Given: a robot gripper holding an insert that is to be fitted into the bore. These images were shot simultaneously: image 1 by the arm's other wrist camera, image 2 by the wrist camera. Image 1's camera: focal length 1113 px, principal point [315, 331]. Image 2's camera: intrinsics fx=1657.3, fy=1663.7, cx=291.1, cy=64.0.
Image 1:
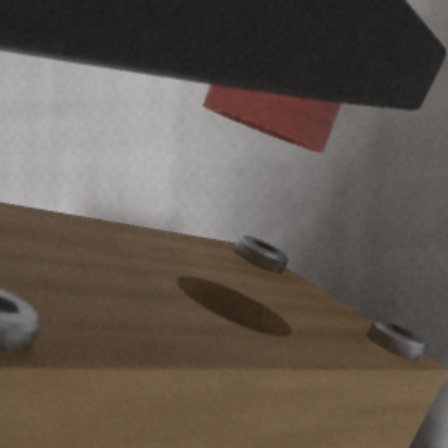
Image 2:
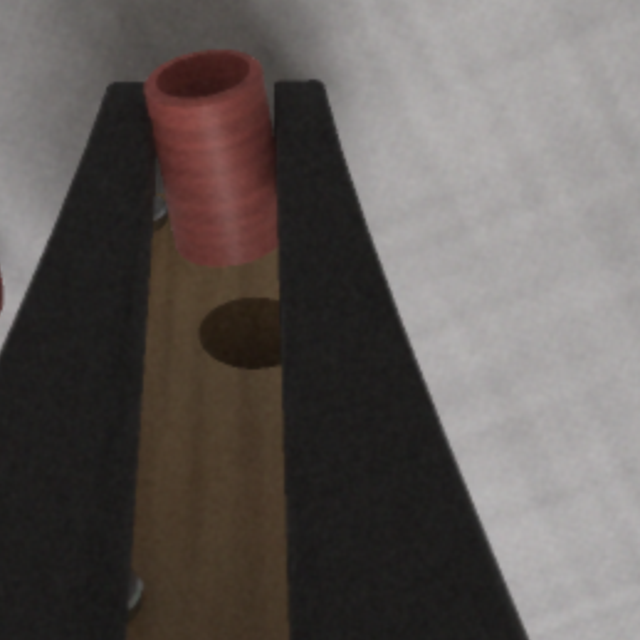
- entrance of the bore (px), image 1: [235, 305]
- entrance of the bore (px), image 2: [254, 332]
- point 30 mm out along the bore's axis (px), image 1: [365, 30]
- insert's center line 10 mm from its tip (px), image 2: [216, 152]
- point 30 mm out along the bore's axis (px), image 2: [251, 108]
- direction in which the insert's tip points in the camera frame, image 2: [0.14, 0.89, 0.44]
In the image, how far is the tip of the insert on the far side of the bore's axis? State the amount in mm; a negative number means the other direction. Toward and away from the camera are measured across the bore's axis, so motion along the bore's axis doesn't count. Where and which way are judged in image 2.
-5
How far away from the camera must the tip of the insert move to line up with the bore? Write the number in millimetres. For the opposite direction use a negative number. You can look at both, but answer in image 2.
5
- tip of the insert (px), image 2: [231, 234]
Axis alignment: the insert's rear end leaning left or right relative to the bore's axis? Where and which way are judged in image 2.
left
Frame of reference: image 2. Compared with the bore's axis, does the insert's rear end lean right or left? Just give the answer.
left
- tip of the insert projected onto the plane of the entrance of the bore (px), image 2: [234, 362]
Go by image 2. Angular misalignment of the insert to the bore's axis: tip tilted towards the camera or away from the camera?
towards
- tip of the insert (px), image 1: [263, 129]
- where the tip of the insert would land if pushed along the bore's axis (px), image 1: [188, 292]
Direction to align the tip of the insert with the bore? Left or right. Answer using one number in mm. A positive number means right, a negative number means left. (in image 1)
5
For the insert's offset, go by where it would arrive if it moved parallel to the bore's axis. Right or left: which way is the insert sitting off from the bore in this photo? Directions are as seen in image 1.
left
